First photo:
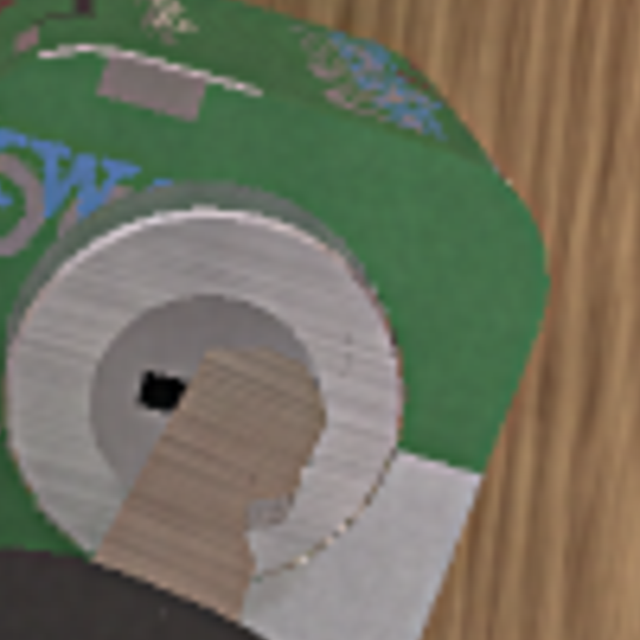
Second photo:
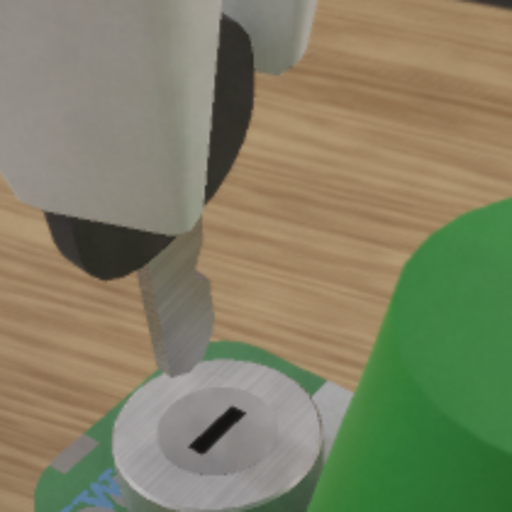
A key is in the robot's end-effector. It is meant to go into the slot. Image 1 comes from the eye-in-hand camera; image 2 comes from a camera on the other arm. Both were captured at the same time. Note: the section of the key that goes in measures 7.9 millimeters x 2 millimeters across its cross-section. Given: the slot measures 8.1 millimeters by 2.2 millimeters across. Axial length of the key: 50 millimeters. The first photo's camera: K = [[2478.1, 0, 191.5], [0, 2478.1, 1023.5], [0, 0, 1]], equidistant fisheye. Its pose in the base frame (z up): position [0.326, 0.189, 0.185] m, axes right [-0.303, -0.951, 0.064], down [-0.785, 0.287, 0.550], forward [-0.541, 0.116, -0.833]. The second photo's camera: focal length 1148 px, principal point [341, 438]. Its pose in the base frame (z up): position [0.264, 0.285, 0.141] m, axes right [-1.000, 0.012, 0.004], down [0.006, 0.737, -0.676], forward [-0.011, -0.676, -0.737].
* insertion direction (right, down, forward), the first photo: [-0.06, -0.55, 0.83]
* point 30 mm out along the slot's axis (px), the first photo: [247, 605]
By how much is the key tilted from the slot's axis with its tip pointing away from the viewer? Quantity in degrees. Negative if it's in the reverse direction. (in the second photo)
19.3
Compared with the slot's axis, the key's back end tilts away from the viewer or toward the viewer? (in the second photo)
toward
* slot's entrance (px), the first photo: [205, 405]
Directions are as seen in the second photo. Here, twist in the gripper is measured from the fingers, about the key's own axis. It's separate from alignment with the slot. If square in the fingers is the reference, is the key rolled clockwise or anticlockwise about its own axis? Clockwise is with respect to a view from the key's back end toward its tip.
clockwise
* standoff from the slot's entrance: 6.4 mm
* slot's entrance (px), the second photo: [217, 430]
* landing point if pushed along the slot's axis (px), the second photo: [194, 400]
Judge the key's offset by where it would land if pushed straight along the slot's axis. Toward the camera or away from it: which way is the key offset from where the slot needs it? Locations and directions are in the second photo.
Away
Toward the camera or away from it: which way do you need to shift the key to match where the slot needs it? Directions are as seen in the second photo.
Toward
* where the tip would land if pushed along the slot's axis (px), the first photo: [268, 335]
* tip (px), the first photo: [278, 369]
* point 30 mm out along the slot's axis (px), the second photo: [193, 216]
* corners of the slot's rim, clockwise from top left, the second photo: [187, 447], [231, 405], [246, 413], [202, 455]
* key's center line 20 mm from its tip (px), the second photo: [174, 266]
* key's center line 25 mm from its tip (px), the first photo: [169, 591]
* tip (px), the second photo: [189, 360]
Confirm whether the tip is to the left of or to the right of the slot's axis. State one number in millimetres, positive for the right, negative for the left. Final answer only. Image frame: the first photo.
4.6
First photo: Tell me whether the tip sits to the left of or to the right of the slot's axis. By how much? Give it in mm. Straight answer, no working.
right, 4.6 mm
